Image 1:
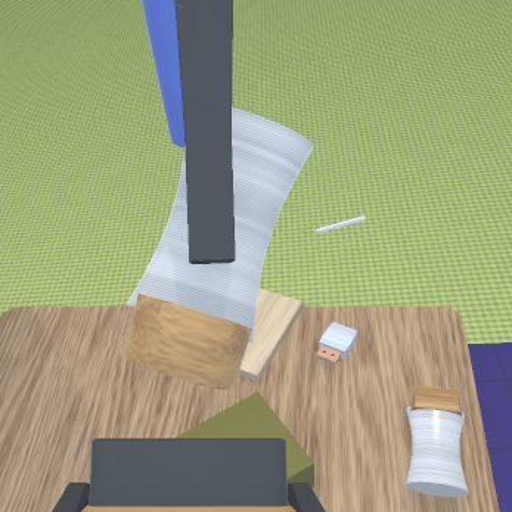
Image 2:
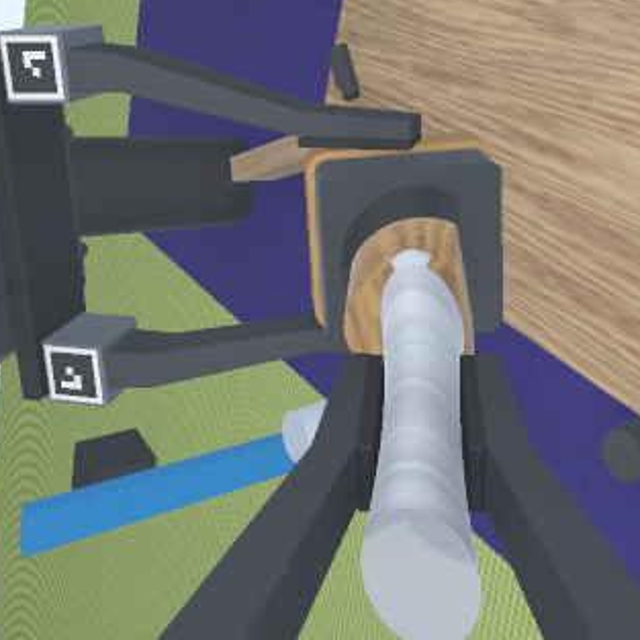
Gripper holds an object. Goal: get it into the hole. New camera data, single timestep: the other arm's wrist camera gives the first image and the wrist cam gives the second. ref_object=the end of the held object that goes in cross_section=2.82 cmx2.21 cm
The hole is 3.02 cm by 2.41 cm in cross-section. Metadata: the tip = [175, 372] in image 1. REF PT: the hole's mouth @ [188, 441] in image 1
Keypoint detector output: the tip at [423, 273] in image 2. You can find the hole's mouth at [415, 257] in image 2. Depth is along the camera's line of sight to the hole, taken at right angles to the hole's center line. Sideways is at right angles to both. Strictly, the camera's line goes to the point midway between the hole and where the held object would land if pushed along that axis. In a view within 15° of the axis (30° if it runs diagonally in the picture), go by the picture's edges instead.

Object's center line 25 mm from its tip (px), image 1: [207, 270]
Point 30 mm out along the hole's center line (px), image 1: [188, 315]
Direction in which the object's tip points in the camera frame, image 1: [-0.29, 0.96, 0.00]
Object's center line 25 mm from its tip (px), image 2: [422, 372]
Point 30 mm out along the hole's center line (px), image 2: [449, 319]
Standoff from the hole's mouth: 15.8 mm
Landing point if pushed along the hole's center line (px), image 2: [407, 244]
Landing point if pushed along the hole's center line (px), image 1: [175, 441]
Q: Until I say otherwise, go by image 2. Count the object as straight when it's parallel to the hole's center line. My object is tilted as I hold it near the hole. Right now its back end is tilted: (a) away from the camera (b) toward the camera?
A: a
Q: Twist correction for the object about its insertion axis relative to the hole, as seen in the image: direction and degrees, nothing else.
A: clockwise 9°
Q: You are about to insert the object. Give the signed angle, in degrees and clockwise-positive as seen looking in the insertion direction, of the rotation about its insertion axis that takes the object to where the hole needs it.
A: +9°
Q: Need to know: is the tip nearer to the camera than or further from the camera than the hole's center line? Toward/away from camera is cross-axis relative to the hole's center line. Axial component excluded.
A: Nearer
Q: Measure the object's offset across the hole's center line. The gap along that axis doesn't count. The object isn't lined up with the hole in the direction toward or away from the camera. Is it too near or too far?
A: Too near
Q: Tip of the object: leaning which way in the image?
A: Right
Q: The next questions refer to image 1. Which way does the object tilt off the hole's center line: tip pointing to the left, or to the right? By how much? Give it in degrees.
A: 17 degrees left
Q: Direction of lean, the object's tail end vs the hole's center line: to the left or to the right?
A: Right
